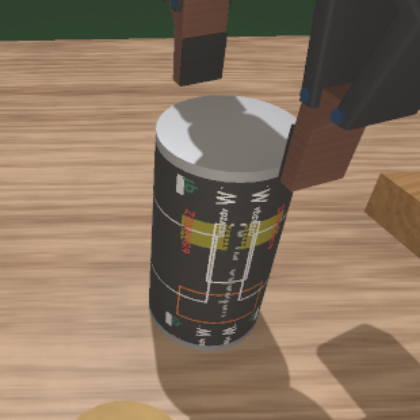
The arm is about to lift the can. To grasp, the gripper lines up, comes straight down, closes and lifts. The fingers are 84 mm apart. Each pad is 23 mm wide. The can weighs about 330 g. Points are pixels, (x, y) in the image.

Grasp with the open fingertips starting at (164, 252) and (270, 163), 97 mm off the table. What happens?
A finger hits the can on the way in.
